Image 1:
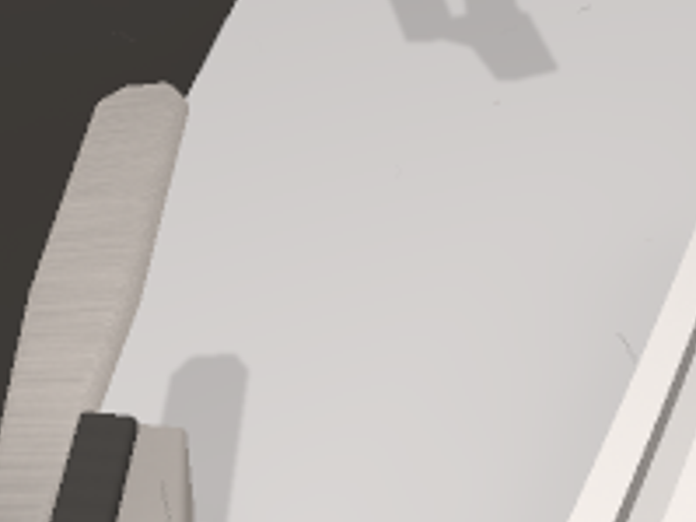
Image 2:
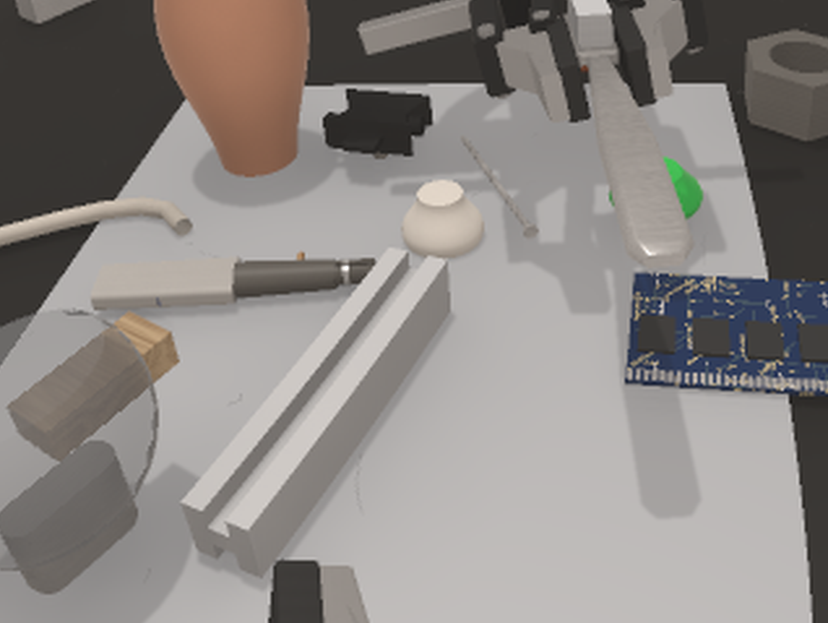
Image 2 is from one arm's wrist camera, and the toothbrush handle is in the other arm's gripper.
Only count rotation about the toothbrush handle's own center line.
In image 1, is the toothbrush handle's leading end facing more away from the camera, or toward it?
Away
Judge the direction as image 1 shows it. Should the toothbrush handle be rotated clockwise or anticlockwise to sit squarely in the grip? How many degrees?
Clockwise, 10 degrees
